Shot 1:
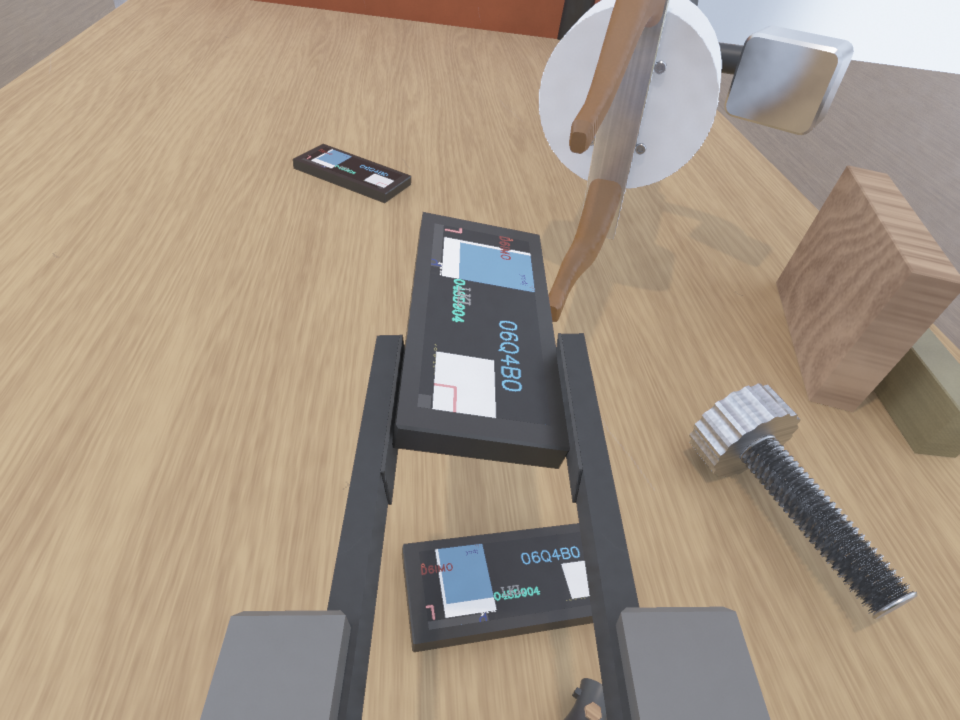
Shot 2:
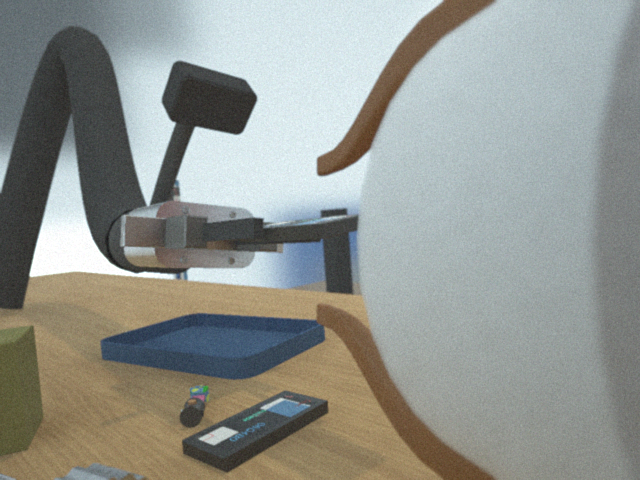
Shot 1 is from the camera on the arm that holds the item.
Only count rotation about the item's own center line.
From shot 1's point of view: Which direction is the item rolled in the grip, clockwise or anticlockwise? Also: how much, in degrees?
Clockwise, 13 degrees

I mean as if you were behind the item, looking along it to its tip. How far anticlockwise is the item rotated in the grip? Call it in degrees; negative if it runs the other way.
-13

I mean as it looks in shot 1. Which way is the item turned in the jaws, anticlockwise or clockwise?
Clockwise

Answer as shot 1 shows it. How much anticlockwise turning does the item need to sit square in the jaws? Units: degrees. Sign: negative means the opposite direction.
13
